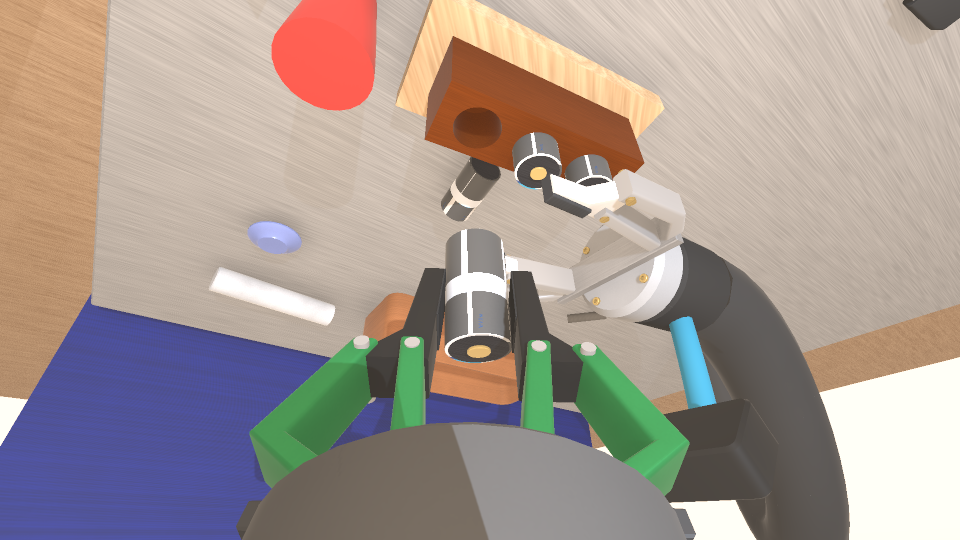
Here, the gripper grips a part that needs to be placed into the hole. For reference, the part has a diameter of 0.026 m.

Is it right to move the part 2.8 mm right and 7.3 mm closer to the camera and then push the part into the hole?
Yes. It's already straight, so go ahead.
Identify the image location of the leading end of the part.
(474, 246)
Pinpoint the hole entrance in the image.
(477, 128)
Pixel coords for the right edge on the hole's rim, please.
(501, 128)
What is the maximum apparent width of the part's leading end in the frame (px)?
58
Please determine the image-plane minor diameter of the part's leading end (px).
36
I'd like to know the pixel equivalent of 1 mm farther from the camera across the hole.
1.6
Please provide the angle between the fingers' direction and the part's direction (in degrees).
25
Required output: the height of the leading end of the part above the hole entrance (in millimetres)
74.0
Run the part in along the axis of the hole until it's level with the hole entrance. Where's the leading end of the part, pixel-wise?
(472, 140)
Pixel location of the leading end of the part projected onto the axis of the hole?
(480, 236)
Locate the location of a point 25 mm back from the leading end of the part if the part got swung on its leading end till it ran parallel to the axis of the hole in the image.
(475, 294)
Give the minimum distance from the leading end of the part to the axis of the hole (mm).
7.8
